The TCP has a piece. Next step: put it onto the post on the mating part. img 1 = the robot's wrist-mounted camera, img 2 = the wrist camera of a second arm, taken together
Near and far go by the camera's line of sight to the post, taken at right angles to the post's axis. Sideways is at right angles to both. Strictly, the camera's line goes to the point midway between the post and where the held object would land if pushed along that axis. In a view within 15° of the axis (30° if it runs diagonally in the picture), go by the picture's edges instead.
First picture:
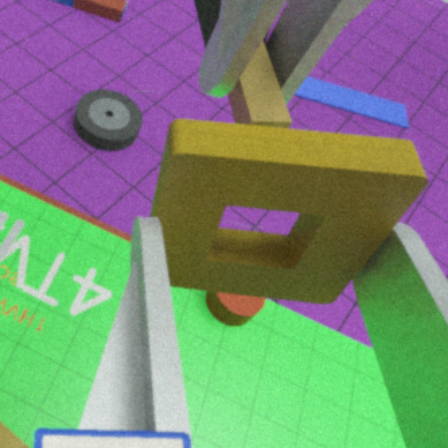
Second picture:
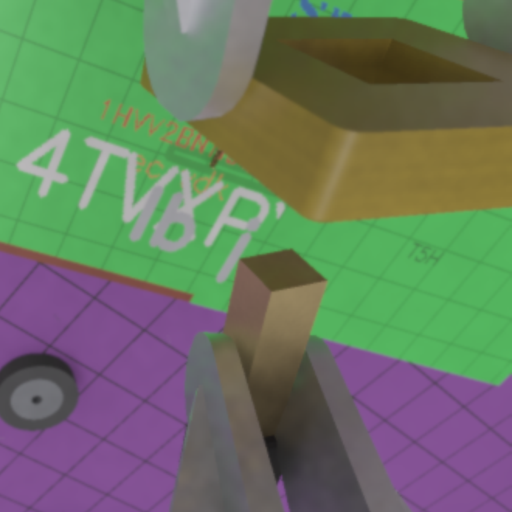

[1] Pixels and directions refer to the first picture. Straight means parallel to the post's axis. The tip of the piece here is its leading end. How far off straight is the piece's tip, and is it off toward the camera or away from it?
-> 3°, away from the camera
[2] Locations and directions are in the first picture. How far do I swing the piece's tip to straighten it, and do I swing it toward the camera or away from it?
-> 3°, toward the camera
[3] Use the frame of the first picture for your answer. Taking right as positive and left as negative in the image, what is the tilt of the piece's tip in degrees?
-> 5°
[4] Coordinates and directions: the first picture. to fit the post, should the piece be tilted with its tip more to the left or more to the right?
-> left
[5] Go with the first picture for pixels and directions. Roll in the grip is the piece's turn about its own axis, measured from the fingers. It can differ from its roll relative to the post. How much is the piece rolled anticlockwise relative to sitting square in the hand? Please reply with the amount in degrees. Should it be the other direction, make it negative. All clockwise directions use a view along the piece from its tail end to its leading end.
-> 0
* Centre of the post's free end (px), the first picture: (266, 136)
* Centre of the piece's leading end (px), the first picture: (257, 204)
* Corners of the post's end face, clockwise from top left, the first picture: (252, 121), (292, 121), (279, 150), (241, 149)
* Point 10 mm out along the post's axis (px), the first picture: (277, 174)
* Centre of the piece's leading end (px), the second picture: (352, 132)
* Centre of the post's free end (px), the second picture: (282, 269)
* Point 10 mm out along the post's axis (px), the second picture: (302, 195)
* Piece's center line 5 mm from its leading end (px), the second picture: (372, 85)
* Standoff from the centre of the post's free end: 16.4 mm
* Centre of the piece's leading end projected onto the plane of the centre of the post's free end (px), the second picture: (313, 259)
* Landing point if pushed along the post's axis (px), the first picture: (240, 137)
